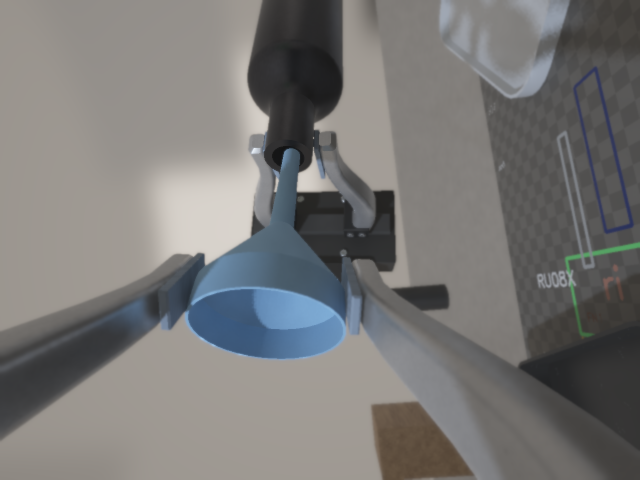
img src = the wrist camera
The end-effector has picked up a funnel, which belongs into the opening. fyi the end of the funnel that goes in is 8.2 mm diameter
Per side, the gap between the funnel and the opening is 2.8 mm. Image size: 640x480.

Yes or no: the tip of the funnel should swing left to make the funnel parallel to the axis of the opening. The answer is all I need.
Yes
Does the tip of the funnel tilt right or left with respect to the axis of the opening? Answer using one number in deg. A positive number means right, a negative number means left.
2
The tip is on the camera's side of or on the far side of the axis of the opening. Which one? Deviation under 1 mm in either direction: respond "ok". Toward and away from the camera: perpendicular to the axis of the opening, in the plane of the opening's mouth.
Camera's side
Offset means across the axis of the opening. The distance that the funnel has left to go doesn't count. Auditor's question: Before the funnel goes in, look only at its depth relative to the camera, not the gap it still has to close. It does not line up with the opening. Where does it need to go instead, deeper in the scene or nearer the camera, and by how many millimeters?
Deeper in the scene, 6 mm
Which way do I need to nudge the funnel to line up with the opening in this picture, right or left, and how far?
Left, 1 mm
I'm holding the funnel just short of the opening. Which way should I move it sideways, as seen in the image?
Left.
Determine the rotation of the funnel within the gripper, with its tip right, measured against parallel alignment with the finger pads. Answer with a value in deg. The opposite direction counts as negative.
2
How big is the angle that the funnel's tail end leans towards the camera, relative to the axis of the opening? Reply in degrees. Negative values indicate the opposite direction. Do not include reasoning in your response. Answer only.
9
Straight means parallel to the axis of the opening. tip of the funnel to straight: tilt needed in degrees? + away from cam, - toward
-9°
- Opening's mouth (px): (288, 157)
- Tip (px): (291, 155)
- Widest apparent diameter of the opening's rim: 33 px
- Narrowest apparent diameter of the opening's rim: 23 px
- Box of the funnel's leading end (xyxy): [283, 148, 299, 161]
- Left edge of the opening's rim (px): (271, 155)
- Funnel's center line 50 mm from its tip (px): (277, 253)
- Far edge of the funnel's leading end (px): (291, 161)
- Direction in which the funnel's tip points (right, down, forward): [0.04, -0.77, 0.63]
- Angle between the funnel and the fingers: 35°
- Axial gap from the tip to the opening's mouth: 4 mm
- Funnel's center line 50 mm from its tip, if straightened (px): (281, 266)
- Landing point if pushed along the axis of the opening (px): (292, 148)
